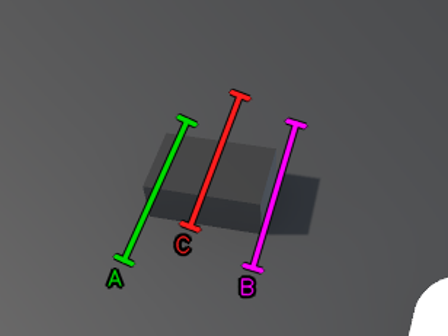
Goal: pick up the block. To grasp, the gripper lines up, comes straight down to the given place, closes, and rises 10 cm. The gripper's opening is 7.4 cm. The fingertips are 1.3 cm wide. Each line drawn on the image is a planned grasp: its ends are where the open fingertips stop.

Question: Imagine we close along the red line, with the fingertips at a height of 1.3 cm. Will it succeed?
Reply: Yes.
